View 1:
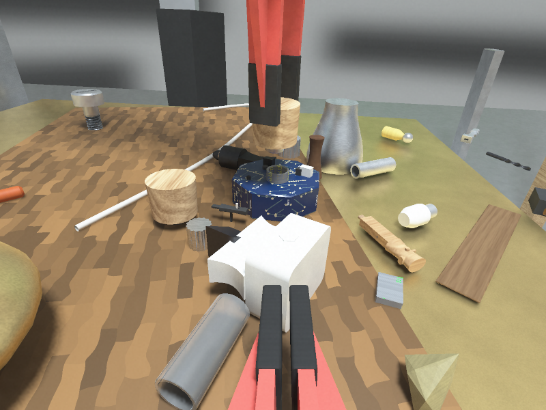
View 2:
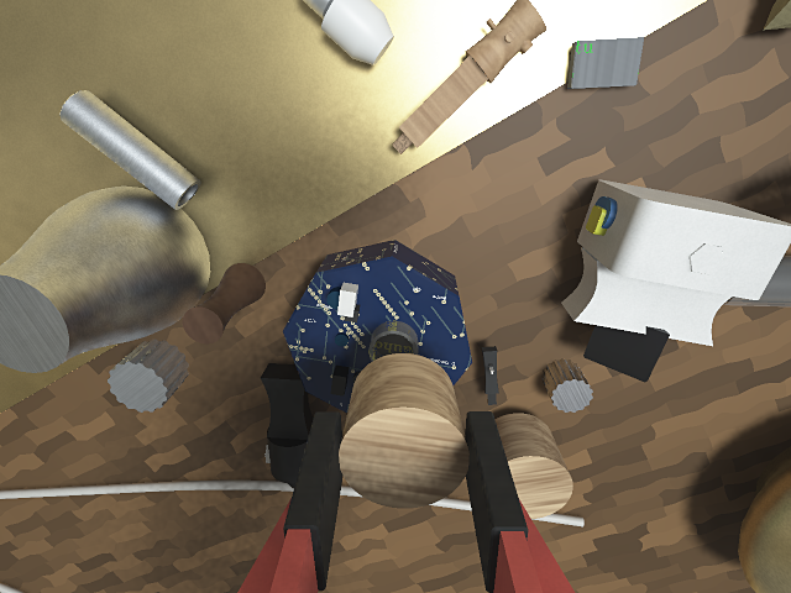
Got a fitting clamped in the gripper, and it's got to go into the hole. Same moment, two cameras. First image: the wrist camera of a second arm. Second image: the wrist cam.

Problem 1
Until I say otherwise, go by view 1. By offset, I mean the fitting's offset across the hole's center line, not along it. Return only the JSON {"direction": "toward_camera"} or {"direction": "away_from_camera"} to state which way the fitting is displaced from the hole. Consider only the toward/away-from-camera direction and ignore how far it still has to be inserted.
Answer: {"direction": "toward_camera"}
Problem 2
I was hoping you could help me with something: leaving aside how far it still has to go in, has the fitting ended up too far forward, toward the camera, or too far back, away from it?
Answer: forward
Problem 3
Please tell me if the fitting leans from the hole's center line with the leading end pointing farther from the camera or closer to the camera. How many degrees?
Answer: Farther, 2°
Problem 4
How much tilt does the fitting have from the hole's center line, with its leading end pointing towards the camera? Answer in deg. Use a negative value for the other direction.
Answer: -2
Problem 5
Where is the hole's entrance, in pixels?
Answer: [277, 169]
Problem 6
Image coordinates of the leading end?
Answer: [274, 149]
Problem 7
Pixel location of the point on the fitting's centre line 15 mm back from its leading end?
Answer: [275, 131]
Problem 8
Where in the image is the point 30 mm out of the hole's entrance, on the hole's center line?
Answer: [279, 135]
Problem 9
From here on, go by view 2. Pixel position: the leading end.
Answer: [402, 384]
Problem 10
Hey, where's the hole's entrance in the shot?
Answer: [393, 352]
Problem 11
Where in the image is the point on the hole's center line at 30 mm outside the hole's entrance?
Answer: [388, 398]
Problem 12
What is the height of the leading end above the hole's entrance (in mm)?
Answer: 19.0 mm
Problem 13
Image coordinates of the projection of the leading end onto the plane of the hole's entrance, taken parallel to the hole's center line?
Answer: [404, 357]
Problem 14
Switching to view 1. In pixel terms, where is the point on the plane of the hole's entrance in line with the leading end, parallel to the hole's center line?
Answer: [273, 171]
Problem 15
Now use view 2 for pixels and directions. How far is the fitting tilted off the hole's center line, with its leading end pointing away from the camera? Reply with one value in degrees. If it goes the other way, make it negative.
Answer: 0
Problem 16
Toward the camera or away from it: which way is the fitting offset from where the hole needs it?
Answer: Away
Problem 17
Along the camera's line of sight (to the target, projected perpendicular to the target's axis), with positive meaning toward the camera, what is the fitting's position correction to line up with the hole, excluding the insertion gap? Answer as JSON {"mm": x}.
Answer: {"mm": 1.7}
